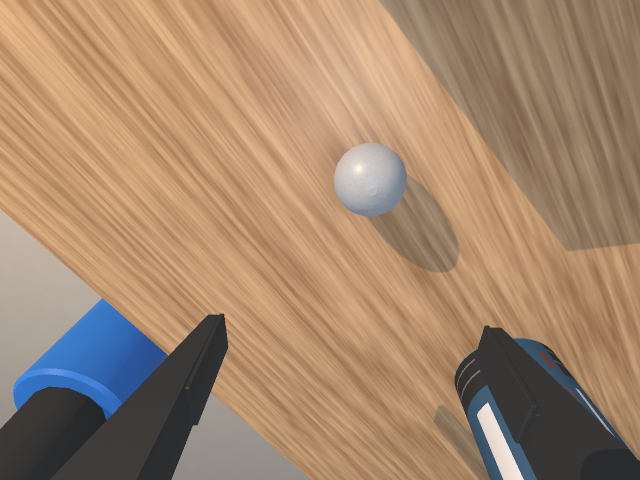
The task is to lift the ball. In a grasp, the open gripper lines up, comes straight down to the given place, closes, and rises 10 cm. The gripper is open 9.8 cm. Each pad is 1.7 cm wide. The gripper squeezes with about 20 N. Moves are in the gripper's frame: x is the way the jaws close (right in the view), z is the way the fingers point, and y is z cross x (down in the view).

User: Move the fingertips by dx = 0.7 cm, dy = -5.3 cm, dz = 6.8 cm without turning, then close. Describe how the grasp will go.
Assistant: It's held firmly, and lifts cleanly.
